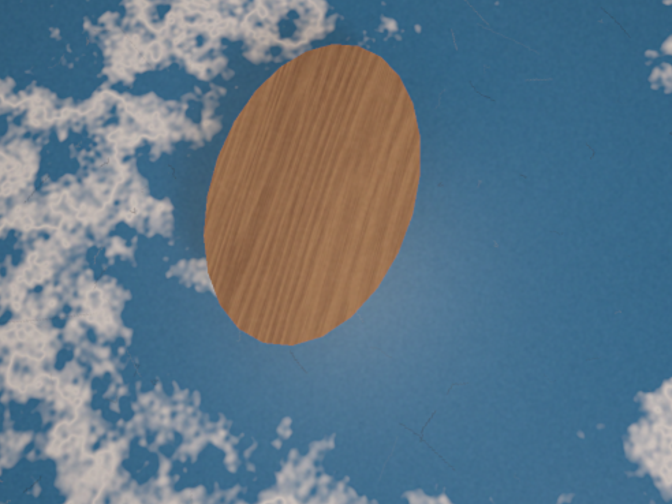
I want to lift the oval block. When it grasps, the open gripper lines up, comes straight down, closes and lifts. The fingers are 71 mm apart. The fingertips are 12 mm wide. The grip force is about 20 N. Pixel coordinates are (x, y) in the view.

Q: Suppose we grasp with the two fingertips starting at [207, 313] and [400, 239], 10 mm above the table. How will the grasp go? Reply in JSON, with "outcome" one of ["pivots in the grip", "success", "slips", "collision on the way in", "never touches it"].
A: {"outcome": "collision on the way in"}
